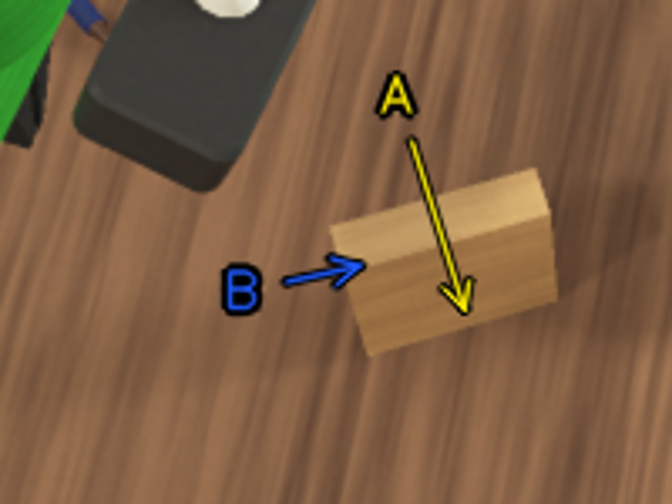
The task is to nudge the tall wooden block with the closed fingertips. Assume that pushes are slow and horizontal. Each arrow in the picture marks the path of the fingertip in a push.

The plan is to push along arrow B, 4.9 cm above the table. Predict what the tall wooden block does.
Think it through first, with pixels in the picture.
The push goes from (286, 281) to (359, 266).
In the picture, it goes mostly right.
The center of mass is at (448, 265). Projected to the push's height, it's at (445, 246).
The push's line passes through the center of mass.
Pushing right, through the center of mass, slides it with almost no turn.
Answer: It slides along with almost no turn.
